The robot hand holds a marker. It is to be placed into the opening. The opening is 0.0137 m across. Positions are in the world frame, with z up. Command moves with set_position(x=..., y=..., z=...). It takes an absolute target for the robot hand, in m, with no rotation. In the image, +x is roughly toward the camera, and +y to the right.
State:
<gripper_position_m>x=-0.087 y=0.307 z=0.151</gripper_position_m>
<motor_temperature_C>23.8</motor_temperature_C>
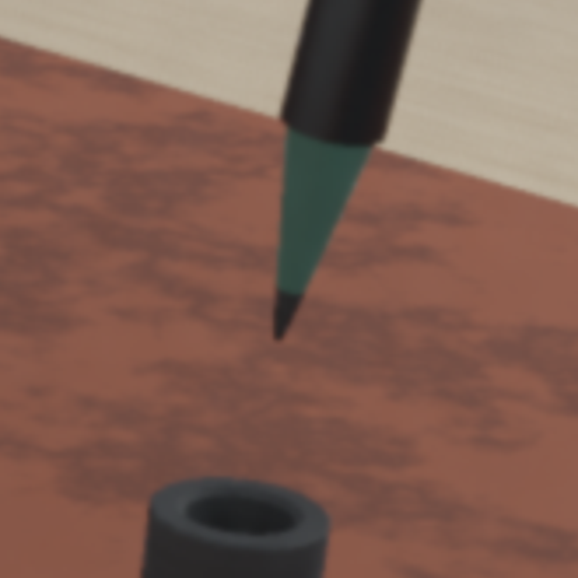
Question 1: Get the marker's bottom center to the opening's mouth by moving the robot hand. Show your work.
Now at x=-0.087 y=0.307 z=0.151
Move by x=0.002 y=-0.002 z=-0.022
x: -0.087 + 0.002 = -0.085
y: 0.307 - 0.002 = 0.305
z: 0.151 - 0.022 = 0.129
Final answer: set_position(x=-0.085, y=0.305, z=0.129)

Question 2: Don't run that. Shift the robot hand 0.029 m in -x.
set_position(x=-0.116, y=0.307, z=0.151)

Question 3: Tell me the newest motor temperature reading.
23.8 C
